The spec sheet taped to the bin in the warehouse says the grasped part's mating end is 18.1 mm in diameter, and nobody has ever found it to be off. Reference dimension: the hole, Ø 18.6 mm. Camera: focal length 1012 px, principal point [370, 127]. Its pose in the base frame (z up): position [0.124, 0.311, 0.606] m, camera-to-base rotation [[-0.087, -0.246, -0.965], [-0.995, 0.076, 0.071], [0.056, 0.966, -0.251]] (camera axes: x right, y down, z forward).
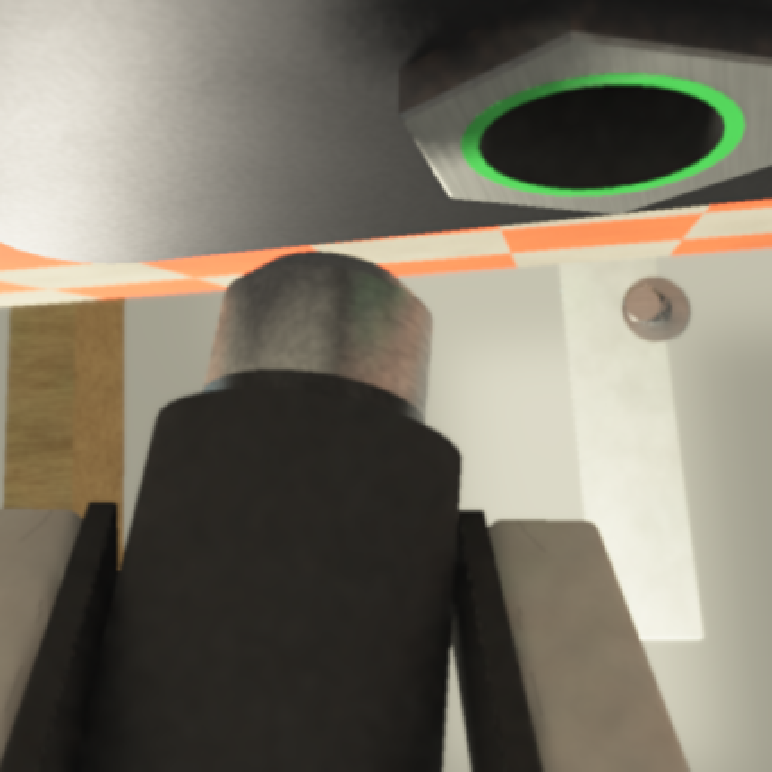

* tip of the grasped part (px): [332, 286]
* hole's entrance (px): [599, 142]
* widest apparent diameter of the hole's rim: 247 px
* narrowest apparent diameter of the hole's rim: 104 px
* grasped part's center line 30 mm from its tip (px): [274, 673]
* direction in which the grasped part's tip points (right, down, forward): [0.11, -0.81, 0.57]
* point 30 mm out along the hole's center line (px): [641, 564]
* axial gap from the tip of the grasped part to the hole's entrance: 7.1 mm
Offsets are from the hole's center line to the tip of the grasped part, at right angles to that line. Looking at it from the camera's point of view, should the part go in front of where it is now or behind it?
front
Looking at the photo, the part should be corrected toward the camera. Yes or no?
Yes
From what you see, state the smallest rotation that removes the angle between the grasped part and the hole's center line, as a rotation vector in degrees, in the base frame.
[5, -9, -1]
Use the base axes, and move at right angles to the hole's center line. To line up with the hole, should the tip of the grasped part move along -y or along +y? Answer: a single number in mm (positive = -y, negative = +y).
22.2
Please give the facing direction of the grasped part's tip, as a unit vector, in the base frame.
[-0.36, -0.13, -0.92]
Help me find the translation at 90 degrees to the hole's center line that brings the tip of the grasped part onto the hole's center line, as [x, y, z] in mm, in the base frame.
[12.3, -22.2, -1.7]
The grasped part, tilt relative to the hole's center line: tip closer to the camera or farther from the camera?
farther
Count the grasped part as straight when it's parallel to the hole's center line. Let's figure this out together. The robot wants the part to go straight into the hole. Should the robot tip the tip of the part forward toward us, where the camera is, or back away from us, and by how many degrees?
Forward toward us, 9 degrees.
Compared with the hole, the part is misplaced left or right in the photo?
Left
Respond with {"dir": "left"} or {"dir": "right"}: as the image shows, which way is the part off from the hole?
{"dir": "left"}
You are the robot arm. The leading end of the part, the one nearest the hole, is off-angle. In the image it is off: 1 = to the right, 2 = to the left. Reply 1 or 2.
1
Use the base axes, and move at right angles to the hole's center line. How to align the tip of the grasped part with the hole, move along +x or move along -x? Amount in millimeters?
+x, 12.3 mm
